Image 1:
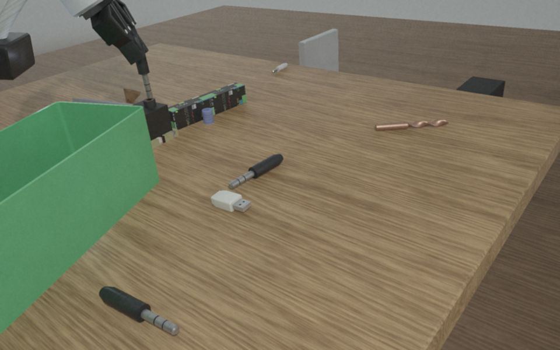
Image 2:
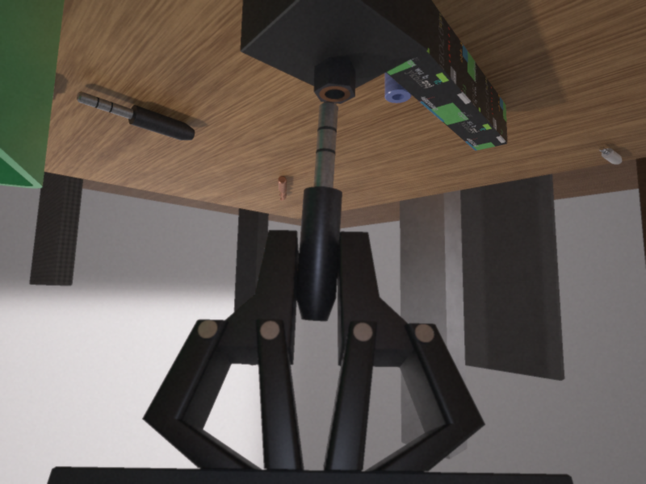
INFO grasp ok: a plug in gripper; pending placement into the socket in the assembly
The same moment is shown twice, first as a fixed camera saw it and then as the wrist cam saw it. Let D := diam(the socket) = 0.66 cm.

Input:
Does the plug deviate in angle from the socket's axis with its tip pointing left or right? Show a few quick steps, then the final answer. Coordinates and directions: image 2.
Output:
Tip at x=328, y=104
50 mm back along its center line: x=318, y=253
If it were straight, that would be at x=326, y=254
The difference has a component of 7.2 px left
At about 3.18 px/mm, that's 7.2 / 3.18 = 2.3 mm
Its back end leans asin(2.3 / 50) = 3° that way, so its tip points right
So: Right

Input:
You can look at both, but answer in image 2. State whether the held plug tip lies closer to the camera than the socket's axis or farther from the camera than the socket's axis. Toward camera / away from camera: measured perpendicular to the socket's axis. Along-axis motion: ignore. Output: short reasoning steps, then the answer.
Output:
Image 2: tip at x=328, y=104, socket at x=334, y=94
Image 1: tip at x=150, y=97, socket at x=149, y=99
Let g be the gap along the axis, d the offset away from image 2's camera, and s the offset to the right in image 2
s ≈ -1.9 mm
In image 2 it looks 3.3 mm out along the axis: 0.88 g + 0.47 d = 3.3
In image 1 it looks 1.8 mm across the axis (right is positive): 0.98 d + 0.19 s = 1.8
Solving: g = 2.6 mm, d = 2.2 mm
So: Farther

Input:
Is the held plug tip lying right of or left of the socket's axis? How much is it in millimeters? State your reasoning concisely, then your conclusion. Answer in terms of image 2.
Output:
Tip at x=328, y=104, socket at x=334, y=94
Gap along the axis ≈ 2.5 mm
Pushed straight in, it lands at x=329, y=97
Its miss has a component of 5.7 px left
Scale that way ≈ 3.03 px/mm
Offset = 5.7 / 3.03 = 1.9 mm
So: Left, 1.9 mm

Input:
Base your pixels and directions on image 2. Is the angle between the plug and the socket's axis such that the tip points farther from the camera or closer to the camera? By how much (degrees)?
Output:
Farther, 1°
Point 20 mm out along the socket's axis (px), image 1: x=145, y=82
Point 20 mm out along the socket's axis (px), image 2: x=333, y=152
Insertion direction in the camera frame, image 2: [0.02, -0.99, 0.13]
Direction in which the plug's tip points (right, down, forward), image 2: [0.07, -0.99, 0.15]
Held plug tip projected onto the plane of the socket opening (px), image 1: x=150, y=100

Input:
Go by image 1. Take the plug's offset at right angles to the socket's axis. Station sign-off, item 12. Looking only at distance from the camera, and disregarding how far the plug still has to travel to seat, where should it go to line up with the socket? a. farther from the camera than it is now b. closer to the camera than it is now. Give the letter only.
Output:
a

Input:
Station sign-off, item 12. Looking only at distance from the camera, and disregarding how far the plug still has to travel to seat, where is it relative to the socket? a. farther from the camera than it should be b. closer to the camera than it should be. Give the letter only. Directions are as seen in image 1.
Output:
b
